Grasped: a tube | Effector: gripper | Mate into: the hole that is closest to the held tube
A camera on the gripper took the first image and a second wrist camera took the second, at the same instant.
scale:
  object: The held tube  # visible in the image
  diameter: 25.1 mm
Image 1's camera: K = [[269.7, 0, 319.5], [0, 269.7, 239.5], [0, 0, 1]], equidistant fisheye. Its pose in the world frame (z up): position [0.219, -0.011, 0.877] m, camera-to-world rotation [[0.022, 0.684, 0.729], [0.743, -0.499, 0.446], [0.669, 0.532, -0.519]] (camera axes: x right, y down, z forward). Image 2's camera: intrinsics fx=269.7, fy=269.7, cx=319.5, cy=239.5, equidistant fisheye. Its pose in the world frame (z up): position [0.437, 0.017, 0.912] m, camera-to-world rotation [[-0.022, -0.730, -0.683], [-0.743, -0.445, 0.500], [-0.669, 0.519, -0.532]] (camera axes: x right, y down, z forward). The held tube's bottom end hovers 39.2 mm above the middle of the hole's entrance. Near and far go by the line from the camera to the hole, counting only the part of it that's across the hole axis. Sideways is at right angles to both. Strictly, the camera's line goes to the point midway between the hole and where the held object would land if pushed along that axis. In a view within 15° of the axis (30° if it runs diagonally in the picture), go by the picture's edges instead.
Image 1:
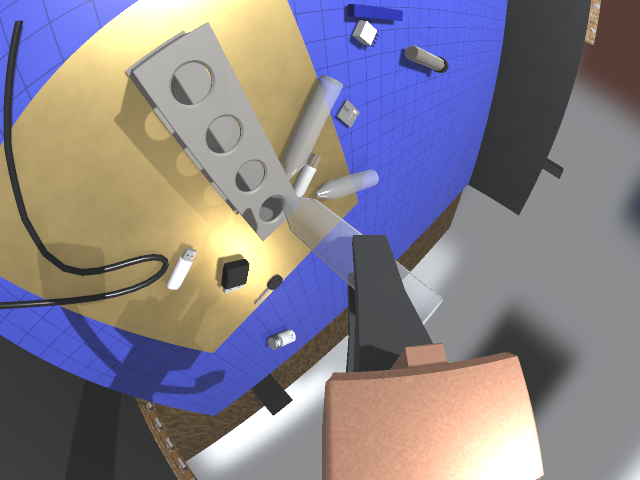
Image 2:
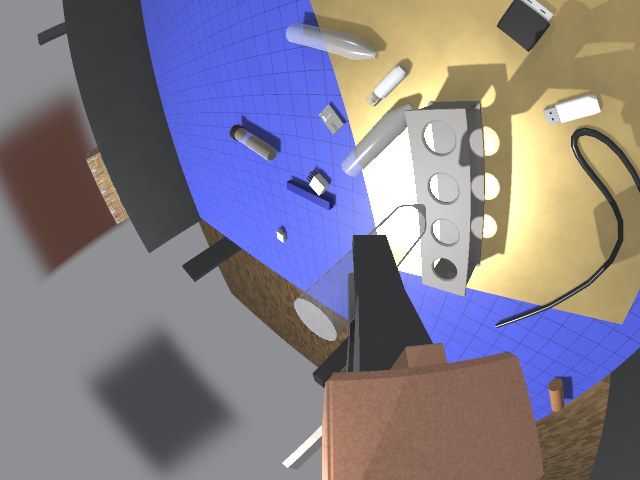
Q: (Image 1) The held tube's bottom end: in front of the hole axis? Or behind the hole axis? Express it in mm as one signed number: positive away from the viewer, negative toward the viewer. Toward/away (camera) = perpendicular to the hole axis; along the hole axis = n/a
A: 2

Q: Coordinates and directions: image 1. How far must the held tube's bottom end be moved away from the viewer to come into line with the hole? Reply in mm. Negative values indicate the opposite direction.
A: -2

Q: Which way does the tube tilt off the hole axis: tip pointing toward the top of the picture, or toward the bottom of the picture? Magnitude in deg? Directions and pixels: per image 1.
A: Up, 2°

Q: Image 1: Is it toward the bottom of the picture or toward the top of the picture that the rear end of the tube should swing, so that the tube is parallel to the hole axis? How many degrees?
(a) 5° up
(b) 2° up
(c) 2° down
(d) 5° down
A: b
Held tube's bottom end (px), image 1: [284, 199]
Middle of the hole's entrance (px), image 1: [251, 177]
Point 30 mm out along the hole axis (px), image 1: [273, 194]
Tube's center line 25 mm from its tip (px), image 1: [308, 218]
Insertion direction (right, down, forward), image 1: [-0.67, -0.53, 0.52]
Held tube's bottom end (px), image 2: [421, 207]
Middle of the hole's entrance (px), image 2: [443, 189]
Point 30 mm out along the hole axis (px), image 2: [429, 204]
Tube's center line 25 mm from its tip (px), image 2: [407, 224]
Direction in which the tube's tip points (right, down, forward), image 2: [0.65, -0.51, 0.57]
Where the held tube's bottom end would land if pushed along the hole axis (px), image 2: [440, 186]
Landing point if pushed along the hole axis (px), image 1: [254, 177]
